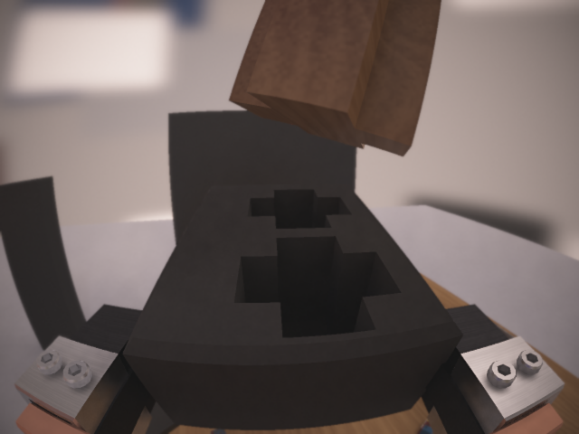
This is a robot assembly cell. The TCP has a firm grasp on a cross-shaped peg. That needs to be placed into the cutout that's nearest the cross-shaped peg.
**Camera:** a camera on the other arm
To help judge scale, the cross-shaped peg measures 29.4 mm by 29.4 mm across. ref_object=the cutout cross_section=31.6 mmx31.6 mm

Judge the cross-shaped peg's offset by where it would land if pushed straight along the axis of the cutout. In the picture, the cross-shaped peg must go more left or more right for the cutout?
More right

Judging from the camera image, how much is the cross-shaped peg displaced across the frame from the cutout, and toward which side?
0.7 mm toward the left

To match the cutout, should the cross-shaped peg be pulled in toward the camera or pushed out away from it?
Pulled in

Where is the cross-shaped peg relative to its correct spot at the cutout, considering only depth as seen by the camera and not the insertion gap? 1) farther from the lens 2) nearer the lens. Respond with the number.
1

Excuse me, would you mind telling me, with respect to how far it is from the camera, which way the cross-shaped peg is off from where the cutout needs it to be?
Too far from the camera

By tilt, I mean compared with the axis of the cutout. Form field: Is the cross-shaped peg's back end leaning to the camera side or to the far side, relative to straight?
The back end leans 14° to the far side.

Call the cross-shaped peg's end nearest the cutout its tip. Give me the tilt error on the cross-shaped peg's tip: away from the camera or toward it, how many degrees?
Toward the camera, 14°

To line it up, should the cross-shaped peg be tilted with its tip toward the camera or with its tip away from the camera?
Tilt it 14° with its tip away from the camera.

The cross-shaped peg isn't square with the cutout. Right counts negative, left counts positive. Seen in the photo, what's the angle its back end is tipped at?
-14°
